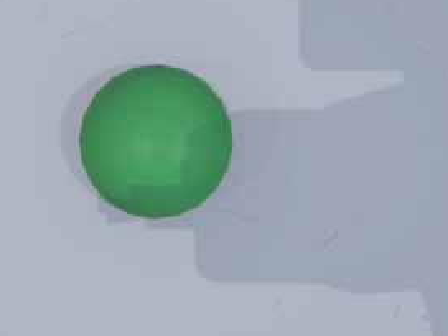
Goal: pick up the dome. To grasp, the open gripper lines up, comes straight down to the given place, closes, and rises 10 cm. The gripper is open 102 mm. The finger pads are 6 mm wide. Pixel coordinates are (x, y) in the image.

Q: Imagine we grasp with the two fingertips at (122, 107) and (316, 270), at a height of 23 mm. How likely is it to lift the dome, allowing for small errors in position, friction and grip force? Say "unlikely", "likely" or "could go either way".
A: unlikely
